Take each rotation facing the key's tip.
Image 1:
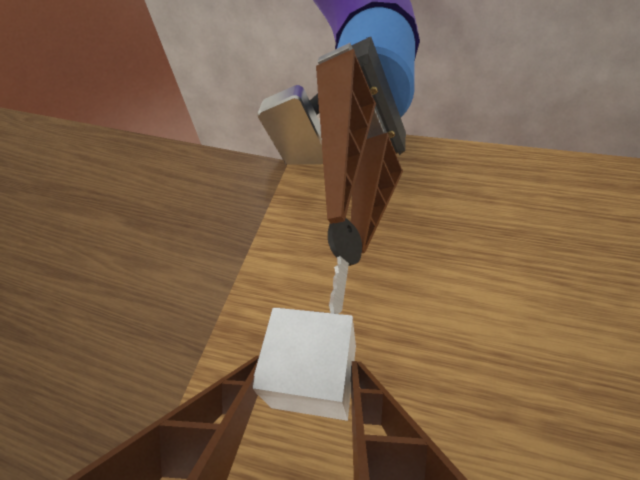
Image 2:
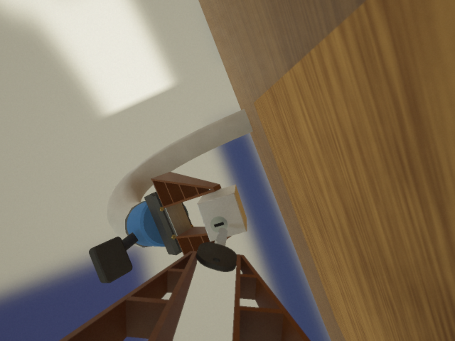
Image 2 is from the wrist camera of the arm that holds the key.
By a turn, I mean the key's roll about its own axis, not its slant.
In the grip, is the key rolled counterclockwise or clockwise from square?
Counterclockwise

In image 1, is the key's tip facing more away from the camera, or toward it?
Toward
